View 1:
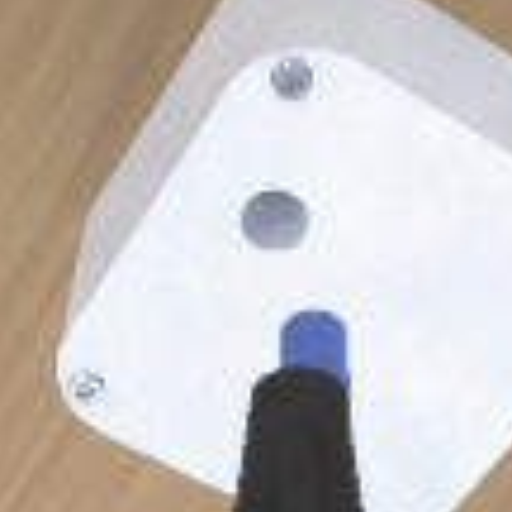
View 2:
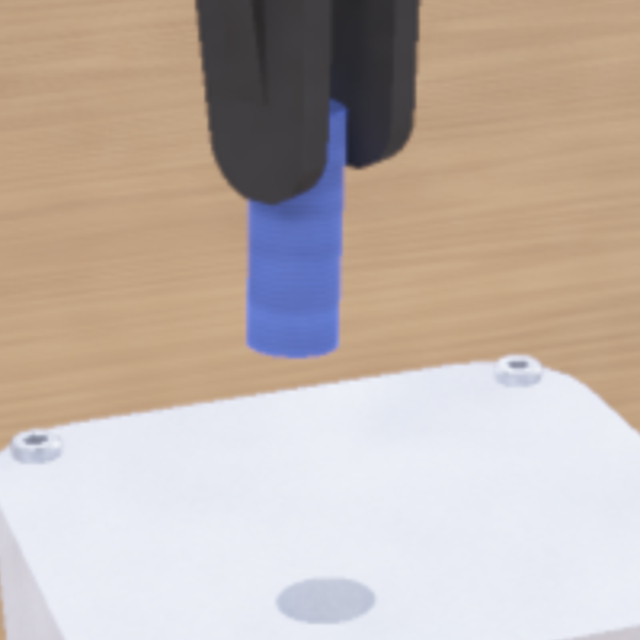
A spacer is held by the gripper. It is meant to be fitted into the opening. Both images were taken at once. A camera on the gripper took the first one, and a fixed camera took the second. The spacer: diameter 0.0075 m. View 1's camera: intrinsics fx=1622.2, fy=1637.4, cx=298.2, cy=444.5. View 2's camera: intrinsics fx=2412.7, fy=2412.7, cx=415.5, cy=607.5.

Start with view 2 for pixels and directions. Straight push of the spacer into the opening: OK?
No. Swing the spacer's tail end 4° left and 4° toward the camera, pivoting on its tip. Shift the spacer 1.9 mm right and 4.5 mm toward the camera. Then guide it straight in.

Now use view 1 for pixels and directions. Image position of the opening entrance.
[274, 221]

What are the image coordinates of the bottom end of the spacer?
[314, 335]

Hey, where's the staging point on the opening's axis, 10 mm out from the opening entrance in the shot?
[274, 264]

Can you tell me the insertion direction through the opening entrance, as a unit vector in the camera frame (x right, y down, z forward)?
[-0.01, -0.60, 0.80]

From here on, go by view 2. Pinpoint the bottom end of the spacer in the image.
[292, 343]

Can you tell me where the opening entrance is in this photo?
[325, 600]

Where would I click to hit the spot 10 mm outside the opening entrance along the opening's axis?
[321, 492]

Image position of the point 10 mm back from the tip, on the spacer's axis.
[295, 223]

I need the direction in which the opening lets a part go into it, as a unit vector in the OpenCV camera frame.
[0.01, 0.88, 0.48]

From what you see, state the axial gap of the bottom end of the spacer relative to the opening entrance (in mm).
21.4 mm

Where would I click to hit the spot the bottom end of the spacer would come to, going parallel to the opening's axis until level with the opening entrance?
[301, 576]

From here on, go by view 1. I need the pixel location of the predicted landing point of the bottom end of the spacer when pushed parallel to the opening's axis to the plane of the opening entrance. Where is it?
[311, 236]
